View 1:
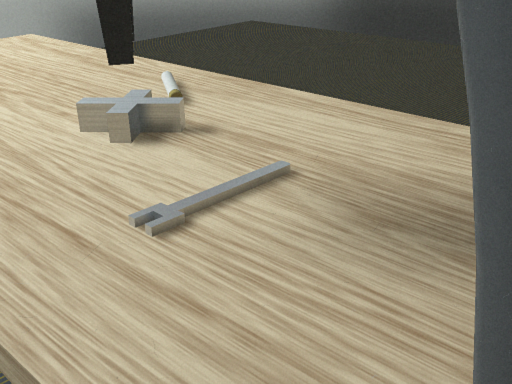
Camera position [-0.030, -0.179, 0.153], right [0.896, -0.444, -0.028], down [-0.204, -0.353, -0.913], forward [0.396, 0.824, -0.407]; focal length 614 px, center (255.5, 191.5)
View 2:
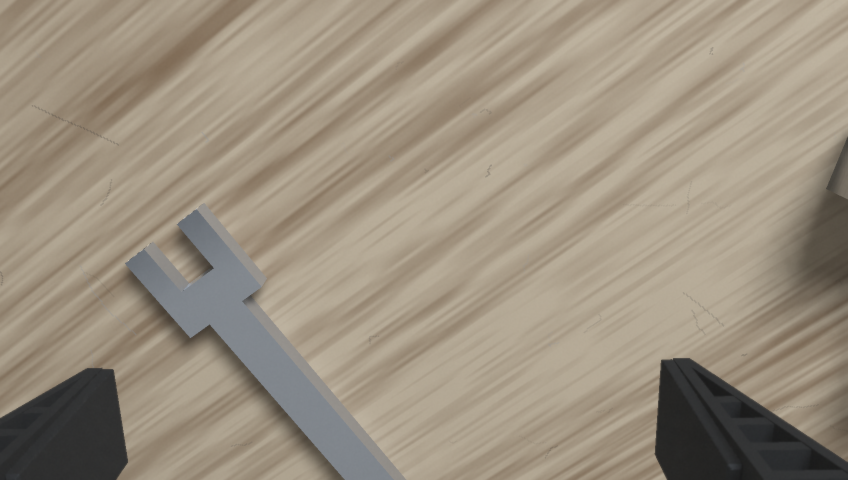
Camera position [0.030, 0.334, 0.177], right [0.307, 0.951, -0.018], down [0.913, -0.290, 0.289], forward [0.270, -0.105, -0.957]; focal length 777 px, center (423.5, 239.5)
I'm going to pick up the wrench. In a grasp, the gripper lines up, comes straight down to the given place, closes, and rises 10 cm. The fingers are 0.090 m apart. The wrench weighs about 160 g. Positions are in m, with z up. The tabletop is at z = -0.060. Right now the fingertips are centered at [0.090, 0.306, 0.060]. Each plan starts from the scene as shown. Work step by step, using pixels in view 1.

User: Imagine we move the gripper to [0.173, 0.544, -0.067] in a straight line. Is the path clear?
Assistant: Path of the gripper's tip: [122, 51] to [149, 114]
Height above the table: 0.120 m to -0.007 m
After 0.194 m, a finger hits the cross-shaped steel piece at [135, 90].
Answer: No

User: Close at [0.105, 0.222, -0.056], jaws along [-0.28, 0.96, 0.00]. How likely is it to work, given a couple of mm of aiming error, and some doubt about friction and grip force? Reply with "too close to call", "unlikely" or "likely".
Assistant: Open fingertips: [156, 202] and [227, 239]
Their height above the table: 0.004 m
Way in: clear.
The fingers overlap it by 0.004 m from their tips.
Width at the pads: 0.030 m
Once gripped, the pads press on it about 5° from head-on.
Weight: about 160 g
Center of mass: [213, 195], 0.043 m horizontally from the middle of where it's gripped
The pads can hold that.
Answer: likely

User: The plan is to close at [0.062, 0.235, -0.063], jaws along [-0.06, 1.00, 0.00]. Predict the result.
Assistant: Open fingertips: [112, 212] and [152, 259]
Their height above the table: -0.003 m
Way in: a finger hits the table at [101, 211].
Answer: A finger hits the table on the way in.
